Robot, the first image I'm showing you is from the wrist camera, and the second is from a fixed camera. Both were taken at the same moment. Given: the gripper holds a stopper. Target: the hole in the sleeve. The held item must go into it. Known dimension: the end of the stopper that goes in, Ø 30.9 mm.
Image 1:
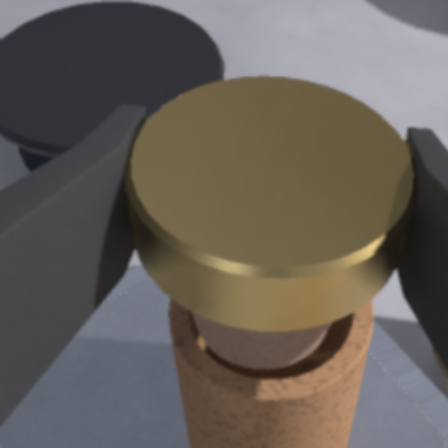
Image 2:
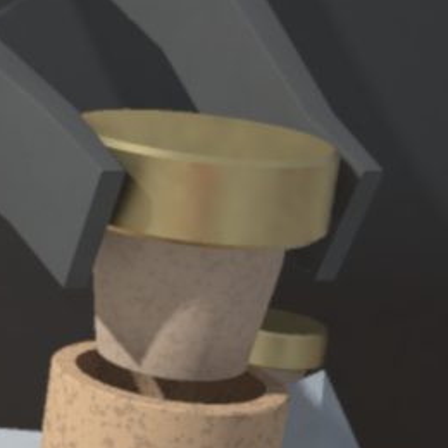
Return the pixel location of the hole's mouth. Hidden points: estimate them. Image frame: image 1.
(271, 305)
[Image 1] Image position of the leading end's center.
(262, 310)
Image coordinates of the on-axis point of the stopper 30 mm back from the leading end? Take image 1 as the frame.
(270, 196)
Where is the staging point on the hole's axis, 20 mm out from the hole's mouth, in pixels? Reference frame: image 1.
(272, 238)
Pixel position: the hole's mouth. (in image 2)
(169, 373)
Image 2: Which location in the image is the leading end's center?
(171, 355)
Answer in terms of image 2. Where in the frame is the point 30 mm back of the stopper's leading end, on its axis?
(195, 179)
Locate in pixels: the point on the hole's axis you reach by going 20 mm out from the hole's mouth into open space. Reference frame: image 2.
(188, 256)
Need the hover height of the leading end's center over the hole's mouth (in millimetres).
2.4 mm
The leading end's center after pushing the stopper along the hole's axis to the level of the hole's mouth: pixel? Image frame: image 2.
(169, 368)
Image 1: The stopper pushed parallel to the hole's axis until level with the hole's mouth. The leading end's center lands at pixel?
(262, 317)
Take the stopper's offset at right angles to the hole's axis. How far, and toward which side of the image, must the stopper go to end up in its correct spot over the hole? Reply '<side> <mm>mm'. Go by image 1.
right 1.7mm
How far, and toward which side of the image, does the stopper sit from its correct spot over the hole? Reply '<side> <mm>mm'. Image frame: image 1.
left 1.7mm
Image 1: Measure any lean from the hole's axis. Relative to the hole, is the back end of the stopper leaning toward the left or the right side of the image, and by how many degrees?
Toward the right side, 2 degrees
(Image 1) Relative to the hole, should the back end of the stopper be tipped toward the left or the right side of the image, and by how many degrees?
Toward the left side, 2 degrees
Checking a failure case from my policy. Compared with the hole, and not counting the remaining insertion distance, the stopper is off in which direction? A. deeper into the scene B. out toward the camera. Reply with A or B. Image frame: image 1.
B
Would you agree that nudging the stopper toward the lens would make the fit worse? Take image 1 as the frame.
Yes
